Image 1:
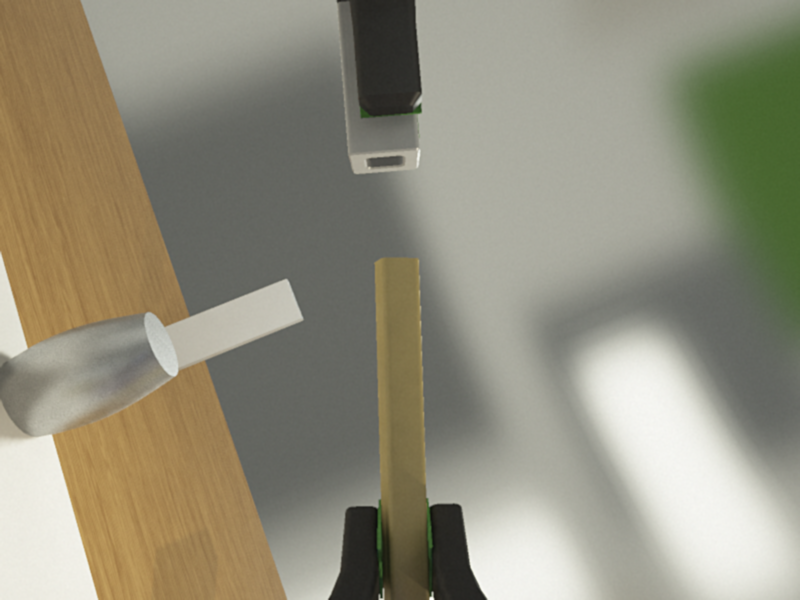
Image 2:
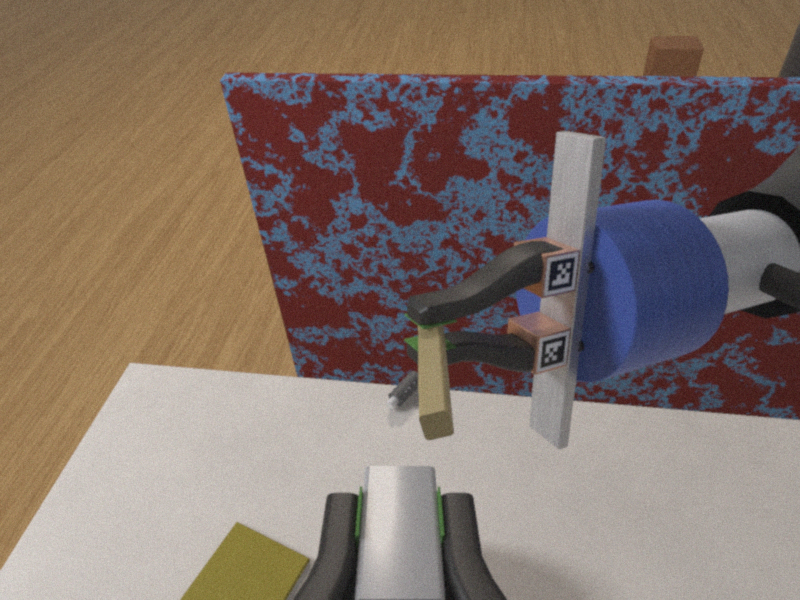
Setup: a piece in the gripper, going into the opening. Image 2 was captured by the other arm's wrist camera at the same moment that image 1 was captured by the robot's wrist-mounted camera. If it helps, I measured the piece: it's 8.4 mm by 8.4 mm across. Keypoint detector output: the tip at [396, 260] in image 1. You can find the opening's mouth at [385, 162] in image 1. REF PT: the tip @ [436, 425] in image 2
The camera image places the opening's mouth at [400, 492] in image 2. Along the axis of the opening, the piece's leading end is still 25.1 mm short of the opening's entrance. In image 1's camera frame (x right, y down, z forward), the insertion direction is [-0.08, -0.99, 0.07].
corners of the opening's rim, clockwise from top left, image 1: [365, 158], [403, 155], [403, 166], [367, 169]
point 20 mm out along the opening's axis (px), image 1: [391, 245]
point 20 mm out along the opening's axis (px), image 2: [400, 439]
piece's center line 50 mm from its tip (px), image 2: [432, 344]
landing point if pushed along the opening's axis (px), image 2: [442, 490]
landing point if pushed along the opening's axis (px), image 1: [387, 149]

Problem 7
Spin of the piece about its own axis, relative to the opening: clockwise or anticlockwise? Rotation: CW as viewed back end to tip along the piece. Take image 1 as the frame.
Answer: clockwise

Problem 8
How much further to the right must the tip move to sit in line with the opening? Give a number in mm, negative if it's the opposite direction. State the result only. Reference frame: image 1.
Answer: -0.8

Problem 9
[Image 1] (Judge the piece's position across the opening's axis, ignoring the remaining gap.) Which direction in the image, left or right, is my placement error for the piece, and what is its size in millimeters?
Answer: Right, 0.8 mm

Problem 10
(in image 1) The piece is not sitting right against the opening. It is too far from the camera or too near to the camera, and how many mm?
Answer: Too near to the camera, by 10.0 mm.

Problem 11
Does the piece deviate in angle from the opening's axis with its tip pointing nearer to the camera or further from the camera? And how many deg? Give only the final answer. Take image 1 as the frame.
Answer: further, 1°

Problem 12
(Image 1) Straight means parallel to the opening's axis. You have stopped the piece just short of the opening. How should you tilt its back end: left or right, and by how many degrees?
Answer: Right, 3°

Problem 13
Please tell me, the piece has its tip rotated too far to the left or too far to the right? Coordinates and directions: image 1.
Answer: Too far to the right.

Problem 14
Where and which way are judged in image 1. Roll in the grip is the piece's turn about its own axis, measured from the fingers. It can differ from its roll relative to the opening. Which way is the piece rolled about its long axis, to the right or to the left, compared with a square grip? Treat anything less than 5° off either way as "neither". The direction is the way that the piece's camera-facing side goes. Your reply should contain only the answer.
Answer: right

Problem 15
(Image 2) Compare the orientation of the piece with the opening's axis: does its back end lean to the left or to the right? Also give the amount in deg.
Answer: right, 1°

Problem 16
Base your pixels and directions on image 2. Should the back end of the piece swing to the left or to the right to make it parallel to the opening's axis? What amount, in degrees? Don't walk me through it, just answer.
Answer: left, 1°
